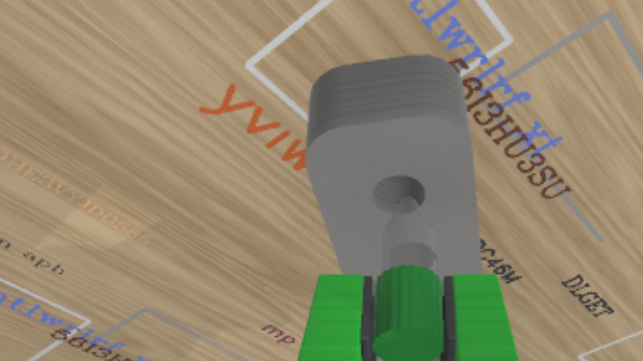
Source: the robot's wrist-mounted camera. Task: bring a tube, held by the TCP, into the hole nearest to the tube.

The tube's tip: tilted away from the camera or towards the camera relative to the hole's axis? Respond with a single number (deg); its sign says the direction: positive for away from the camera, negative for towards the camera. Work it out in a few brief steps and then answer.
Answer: If it were straight, the tube would be seen about 45° from end-on
It's seen about 45° from end-on
Its back end leans 45 - 45 = 0°
=> 0

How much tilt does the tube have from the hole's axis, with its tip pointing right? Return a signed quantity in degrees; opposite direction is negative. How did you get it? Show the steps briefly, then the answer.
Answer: Tip at (408, 201)
30 mm back along its center line: (408, 313)
If it were straight, that would be at (415, 314)
The difference has a component of 6.7 px left
At about 5.27 px/mm, that's 6.7 / 5.27 = 1.3 mm
Its back end leans asin(1.3 / 30) = 2° that way, so its tip points right
=> 2

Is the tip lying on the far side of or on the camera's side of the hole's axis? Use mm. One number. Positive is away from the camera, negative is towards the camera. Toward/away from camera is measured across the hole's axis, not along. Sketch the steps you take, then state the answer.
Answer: Tip at (408, 201), hole at (398, 195)
Gap along the axis ≈ 4.3 mm
Pushed straight in, it lands at (408, 187)
Its miss has a component of 7.5 px towards the camera
Scale that way ≈ 3.27 px/mm
Offset = 7.5 / 3.27 = 2.3 mm
=> -2.3

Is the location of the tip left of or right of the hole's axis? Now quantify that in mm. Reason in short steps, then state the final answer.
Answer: Tip at (408, 201), hole at (398, 195)
Gap along the axis ≈ 4.3 mm
Pushed straight in, it lands at (408, 187)
Its miss has a component of 9.7 px right
Scale that way ≈ 4.52 px/mm
Offset = 9.7 / 4.52 = 2.1 mm
=> right, 2.1 mm
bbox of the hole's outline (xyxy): [371, 175, 425, 214]
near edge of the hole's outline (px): (397, 175)
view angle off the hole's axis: 45 degrees
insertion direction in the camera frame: [-0.04, -0.80, 0.60]
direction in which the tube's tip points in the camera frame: [0.00, -0.80, 0.61]
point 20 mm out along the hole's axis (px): (401, 264)
